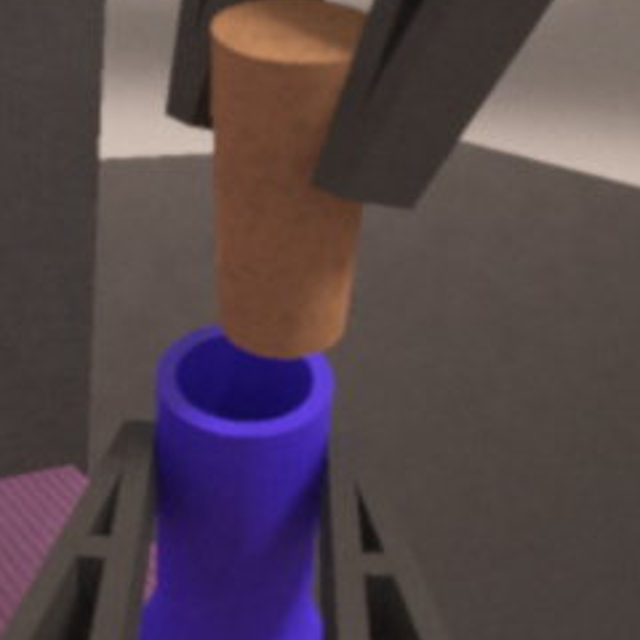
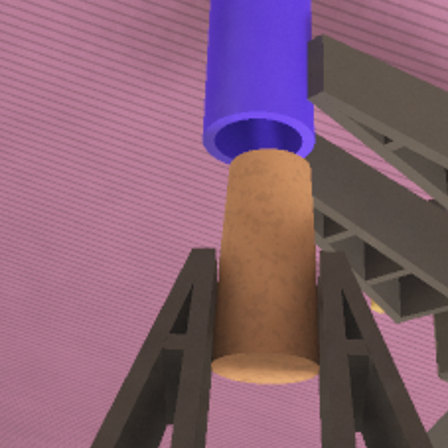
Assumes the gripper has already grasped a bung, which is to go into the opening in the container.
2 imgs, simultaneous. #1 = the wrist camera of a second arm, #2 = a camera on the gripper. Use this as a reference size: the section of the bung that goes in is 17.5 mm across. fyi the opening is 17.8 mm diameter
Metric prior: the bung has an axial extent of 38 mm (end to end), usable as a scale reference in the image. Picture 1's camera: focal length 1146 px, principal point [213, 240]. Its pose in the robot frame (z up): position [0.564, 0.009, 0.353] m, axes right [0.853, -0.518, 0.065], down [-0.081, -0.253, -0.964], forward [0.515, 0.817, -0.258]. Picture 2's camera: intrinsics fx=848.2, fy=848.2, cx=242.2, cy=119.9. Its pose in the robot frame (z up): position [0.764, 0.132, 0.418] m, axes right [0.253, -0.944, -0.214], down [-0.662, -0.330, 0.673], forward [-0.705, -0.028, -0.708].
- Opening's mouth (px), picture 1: [244, 376]
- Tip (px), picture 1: [281, 319]
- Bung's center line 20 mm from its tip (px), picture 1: [289, 179]
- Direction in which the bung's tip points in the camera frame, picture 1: [-0.02, 0.85, 0.53]
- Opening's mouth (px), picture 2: [258, 142]
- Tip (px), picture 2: [269, 169]
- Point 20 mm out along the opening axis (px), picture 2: [257, 232]
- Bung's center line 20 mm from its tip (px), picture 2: [267, 266]
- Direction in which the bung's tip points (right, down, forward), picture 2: [0.04, -0.85, 0.53]
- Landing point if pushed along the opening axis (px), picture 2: [270, 132]
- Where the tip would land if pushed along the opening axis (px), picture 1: [277, 371]

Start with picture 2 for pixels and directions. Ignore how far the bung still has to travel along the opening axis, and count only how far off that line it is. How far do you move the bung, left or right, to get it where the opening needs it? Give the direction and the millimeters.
2.3 mm left

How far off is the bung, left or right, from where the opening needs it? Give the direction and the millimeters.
2.3 mm right

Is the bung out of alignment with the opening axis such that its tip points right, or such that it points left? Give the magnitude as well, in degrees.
1° right

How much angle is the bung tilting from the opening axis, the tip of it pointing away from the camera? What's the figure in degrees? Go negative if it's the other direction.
0

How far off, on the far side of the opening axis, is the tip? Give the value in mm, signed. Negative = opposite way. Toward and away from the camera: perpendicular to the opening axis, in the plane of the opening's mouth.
-3.7

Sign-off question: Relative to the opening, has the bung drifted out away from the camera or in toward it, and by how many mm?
In toward the camera, 3.7 mm

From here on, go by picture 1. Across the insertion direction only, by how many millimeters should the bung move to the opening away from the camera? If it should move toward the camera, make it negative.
-1.3 mm

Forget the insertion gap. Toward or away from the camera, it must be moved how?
Toward the camera
